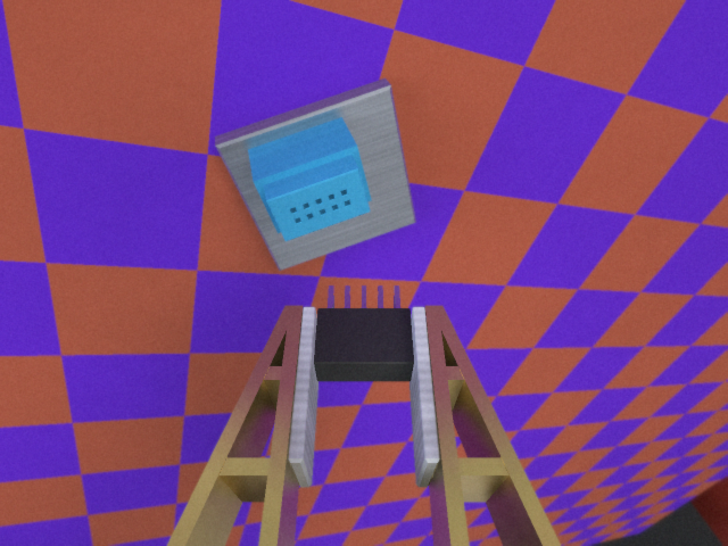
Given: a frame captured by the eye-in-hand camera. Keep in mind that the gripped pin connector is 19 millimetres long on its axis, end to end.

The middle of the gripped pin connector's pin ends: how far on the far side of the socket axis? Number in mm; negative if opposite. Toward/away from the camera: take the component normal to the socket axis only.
2
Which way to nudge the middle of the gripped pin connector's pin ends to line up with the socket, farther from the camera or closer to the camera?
Closer
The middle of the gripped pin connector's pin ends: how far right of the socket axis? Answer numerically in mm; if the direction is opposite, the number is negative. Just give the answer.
3
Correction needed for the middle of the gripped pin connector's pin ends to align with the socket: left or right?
Left
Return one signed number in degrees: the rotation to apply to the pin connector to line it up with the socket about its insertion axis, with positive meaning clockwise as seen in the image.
-12
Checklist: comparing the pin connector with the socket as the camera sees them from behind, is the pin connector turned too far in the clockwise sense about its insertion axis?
Yes
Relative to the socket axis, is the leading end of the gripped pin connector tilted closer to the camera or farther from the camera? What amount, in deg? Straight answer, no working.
Closer, 5°
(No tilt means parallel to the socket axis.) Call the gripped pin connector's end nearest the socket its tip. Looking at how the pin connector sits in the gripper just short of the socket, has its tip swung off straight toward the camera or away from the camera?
Its tip has swung 5° toward the camera.
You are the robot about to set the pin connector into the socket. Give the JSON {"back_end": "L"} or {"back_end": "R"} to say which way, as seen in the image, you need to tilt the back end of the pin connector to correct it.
{"back_end": "R"}
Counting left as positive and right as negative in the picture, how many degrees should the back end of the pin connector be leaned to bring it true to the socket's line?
-16°
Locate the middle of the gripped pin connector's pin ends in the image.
x=364, y=291
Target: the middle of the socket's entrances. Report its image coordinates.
x=321, y=207
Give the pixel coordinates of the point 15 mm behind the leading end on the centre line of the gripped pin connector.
x=364, y=353
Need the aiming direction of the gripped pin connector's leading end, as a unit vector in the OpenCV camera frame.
[0.00, -0.78, 0.63]
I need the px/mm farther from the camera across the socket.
3.1
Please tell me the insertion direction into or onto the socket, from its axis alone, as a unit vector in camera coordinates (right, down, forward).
[-0.26, -0.65, 0.71]
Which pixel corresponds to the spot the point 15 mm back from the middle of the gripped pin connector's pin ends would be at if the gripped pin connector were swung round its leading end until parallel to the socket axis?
x=383, y=344
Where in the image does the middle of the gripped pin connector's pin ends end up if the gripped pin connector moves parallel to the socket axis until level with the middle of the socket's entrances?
x=332, y=209
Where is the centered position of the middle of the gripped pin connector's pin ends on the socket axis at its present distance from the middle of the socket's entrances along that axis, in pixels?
x=349, y=290
